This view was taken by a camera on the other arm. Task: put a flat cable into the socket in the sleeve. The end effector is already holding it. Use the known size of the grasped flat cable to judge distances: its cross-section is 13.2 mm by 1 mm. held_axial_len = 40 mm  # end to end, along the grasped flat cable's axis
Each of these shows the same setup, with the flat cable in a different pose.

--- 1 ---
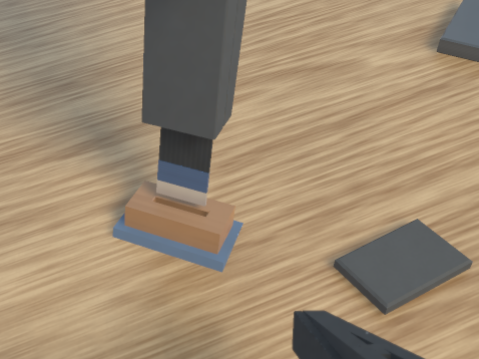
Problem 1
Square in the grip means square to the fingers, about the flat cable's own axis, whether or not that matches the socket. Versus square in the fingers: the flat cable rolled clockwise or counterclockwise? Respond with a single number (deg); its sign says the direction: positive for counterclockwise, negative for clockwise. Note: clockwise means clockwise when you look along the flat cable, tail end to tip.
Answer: 0

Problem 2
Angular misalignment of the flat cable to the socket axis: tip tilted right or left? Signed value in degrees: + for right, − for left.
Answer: 0

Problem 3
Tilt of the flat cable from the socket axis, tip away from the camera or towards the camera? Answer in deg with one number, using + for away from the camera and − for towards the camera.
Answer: 0

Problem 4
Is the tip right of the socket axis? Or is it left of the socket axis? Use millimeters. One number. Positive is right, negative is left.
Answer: 0.0

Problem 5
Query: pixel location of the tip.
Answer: [180, 198]

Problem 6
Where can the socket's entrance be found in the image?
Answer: [180, 205]

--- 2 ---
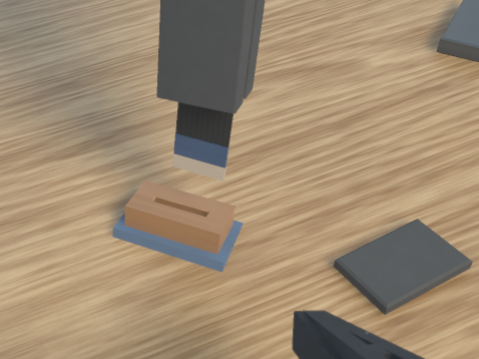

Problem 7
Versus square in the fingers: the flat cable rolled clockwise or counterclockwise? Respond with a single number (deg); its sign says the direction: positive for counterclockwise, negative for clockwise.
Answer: 0

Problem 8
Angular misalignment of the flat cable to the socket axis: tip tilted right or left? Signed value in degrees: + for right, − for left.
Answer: -1

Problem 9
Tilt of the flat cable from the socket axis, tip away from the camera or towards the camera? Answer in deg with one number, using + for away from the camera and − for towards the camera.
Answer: 5

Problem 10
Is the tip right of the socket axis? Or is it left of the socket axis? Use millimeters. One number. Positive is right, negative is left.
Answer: 3.7

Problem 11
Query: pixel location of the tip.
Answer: [198, 172]

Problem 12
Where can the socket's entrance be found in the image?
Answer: [180, 205]

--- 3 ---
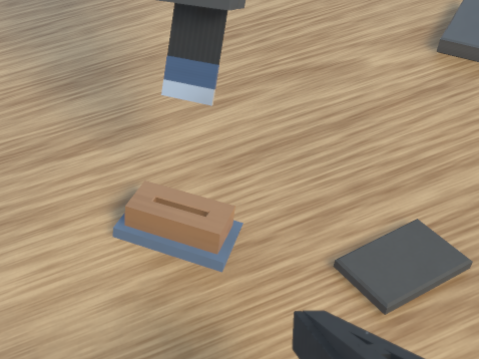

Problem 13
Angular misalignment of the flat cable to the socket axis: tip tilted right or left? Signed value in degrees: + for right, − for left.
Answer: -4

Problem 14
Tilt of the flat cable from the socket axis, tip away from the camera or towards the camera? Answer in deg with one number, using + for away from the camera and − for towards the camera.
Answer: -15

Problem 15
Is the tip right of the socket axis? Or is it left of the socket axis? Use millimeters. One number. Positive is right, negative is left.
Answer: -0.6

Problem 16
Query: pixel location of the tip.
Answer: [186, 99]

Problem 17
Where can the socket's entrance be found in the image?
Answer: [180, 205]

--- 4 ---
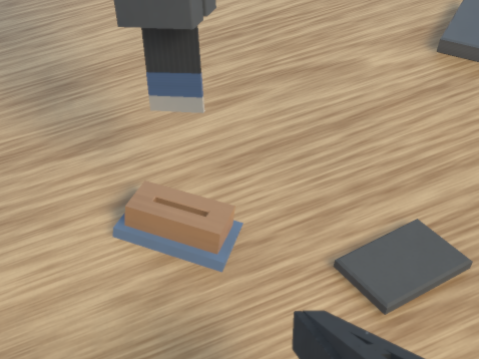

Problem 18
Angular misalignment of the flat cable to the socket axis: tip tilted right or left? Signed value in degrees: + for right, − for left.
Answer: 9

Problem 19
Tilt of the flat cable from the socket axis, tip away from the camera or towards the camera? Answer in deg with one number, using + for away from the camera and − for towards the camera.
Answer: -2

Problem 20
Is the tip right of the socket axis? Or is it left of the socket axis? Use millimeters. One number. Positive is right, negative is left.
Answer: -2.7

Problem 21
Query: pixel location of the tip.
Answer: [177, 110]

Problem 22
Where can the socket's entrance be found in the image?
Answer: [180, 205]

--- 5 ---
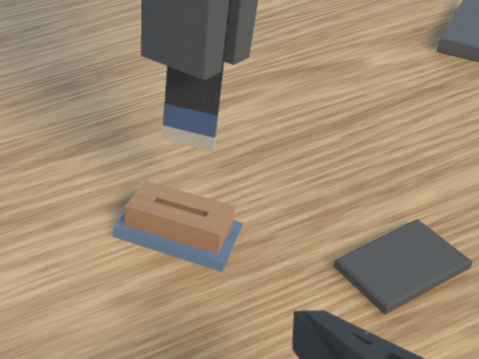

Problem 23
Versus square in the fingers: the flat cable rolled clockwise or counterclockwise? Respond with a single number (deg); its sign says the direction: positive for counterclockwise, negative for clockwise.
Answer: 18

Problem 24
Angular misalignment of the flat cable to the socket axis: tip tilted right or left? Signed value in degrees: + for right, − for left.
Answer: 0

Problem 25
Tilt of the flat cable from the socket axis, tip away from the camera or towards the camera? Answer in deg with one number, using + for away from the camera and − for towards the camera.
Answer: 0

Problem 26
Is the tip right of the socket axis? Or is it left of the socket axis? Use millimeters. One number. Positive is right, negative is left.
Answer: 0.5

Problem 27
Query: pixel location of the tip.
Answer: [187, 144]

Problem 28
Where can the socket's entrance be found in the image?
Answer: [180, 205]

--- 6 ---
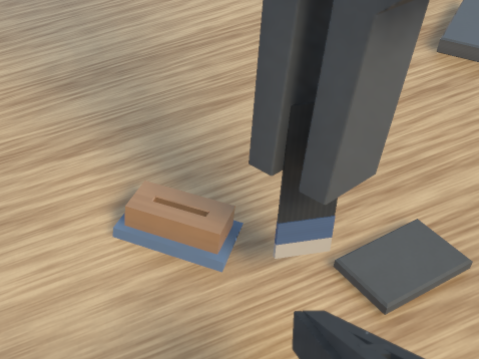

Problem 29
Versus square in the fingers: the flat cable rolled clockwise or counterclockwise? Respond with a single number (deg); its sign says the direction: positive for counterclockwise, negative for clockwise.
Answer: -30

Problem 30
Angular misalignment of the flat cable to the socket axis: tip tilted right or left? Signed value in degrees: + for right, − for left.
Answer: 3

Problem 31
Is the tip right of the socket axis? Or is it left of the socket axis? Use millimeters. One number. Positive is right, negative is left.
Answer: 29.9

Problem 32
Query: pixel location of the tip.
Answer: [301, 253]

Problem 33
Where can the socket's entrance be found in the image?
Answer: [180, 205]

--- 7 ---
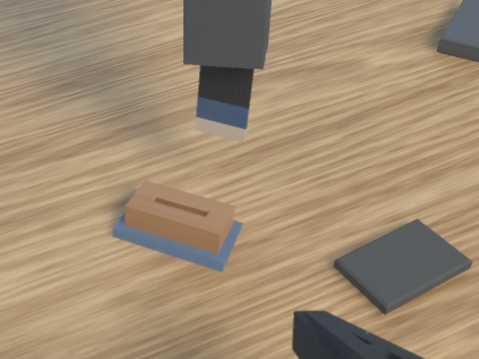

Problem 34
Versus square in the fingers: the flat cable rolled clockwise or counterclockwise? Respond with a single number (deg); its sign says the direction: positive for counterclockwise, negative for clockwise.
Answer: -12

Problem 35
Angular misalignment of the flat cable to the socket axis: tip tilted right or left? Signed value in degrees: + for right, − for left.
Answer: 1

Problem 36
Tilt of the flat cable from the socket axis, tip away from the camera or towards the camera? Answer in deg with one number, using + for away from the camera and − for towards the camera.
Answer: 3

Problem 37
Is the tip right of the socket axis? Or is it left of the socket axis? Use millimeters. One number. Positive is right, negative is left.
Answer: 8.2

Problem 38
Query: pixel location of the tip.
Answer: [219, 135]

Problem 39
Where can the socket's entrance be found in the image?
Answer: [180, 205]

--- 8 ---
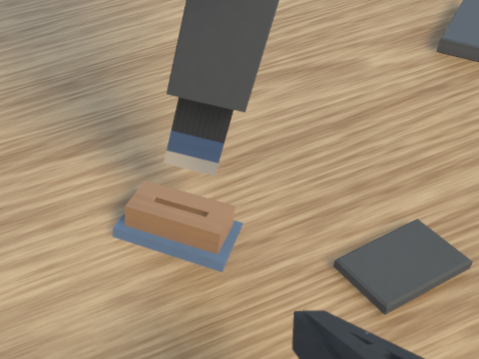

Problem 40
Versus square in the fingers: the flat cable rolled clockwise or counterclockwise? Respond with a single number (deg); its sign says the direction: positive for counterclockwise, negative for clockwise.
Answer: 0

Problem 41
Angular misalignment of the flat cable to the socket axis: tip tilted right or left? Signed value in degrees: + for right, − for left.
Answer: -7

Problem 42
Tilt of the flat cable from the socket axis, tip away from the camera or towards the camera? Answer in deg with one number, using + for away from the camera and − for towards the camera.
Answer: 3

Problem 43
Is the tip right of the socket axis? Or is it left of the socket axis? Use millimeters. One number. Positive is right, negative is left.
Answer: 1.5

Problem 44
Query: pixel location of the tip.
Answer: [189, 168]

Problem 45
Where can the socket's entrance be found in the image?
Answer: [180, 205]
